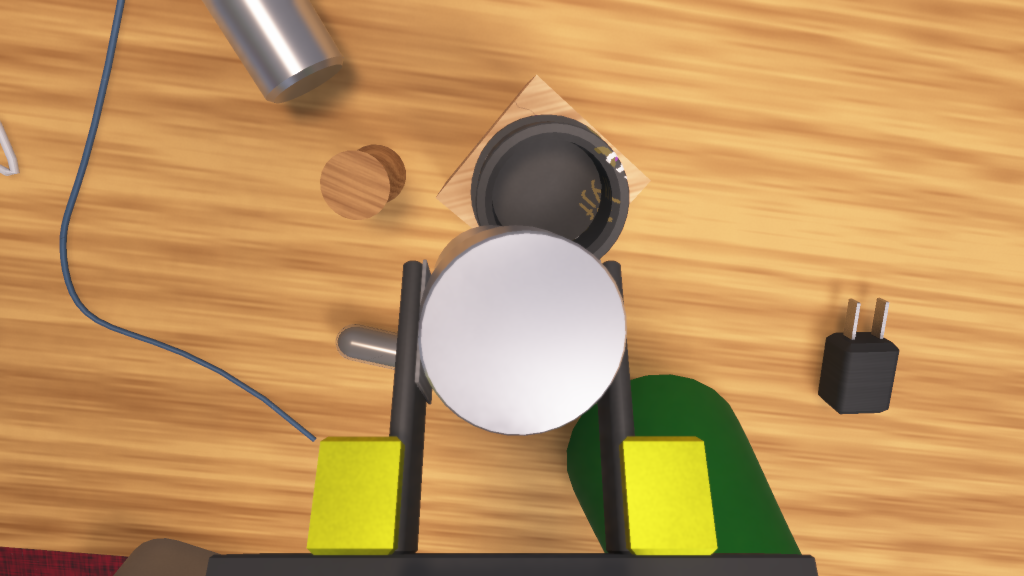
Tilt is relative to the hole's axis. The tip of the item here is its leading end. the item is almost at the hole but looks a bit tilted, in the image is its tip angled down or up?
its tip is angled down.
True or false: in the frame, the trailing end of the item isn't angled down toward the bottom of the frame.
True
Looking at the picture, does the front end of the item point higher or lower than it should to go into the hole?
lower
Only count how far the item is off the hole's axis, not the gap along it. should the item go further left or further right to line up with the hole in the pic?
further right
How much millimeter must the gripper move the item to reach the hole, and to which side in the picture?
18 mm to the right
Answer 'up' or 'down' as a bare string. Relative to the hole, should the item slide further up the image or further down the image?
up
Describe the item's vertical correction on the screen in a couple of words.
Move it up
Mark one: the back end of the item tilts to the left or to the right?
right
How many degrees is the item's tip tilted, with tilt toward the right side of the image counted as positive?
-6.4°
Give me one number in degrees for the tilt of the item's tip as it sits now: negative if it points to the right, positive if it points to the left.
+6.4°
